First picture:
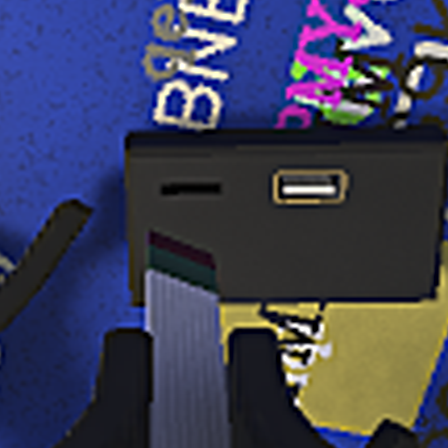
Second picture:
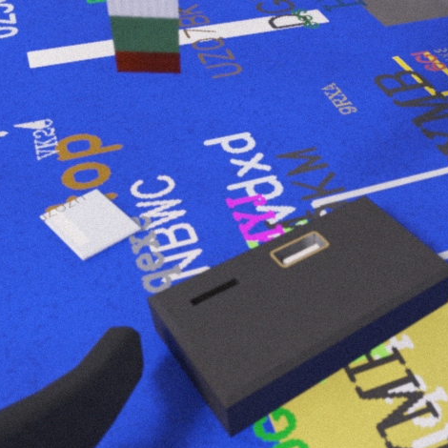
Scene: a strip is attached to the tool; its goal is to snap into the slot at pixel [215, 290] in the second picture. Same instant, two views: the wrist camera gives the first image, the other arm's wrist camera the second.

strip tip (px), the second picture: (149, 71)
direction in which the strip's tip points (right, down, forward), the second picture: [-0.14, 0.59, 0.79]
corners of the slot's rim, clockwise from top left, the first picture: (161, 185), (221, 184), (221, 193), (161, 194)
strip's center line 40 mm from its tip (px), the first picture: (192, 437)
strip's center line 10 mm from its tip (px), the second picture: (144, 15)
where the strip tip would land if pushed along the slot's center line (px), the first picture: (178, 144)
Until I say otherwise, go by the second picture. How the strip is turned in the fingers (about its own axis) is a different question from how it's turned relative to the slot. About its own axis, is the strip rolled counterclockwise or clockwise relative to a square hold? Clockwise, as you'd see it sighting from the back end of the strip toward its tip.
clockwise
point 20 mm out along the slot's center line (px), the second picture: (205, 222)
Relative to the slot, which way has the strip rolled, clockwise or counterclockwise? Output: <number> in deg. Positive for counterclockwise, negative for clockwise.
-27
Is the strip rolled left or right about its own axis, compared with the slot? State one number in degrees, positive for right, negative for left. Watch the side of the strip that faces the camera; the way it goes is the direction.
-27
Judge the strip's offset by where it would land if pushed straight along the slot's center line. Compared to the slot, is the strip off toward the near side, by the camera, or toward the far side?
Toward the far side, 7 mm.
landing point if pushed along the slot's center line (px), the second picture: (186, 270)
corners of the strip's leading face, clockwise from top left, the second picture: (117, 69), (181, 71), (181, 73), (117, 72)
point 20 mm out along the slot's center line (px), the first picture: (193, 228)
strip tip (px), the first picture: (180, 244)
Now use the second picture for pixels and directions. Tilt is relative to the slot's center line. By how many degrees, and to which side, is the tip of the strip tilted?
5° to the left
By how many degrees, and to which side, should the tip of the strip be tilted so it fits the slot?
5° to the right
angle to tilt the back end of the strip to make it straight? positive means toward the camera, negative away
-8°
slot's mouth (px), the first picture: (191, 189)
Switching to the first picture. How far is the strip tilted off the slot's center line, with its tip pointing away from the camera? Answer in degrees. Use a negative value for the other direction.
-9
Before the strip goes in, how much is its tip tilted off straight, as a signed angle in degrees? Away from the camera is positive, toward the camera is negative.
-9°
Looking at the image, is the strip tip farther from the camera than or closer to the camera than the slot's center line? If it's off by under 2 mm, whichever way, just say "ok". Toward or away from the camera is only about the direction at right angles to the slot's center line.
closer
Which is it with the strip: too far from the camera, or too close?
Too close to the camera, 9 mm.
